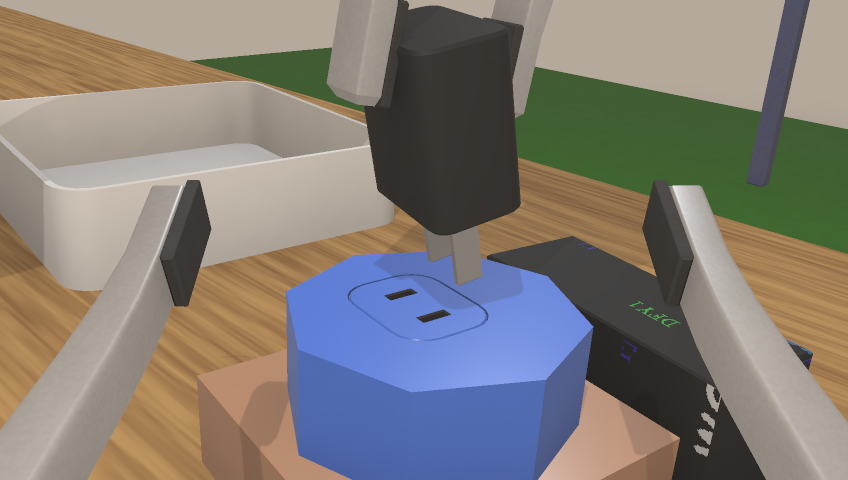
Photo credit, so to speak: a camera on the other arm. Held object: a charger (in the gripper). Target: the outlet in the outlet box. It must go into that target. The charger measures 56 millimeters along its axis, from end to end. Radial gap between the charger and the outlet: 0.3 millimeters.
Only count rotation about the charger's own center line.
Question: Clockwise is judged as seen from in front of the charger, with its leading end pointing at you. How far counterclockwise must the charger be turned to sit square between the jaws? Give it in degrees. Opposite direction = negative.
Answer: -9

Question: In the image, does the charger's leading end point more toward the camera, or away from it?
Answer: Away
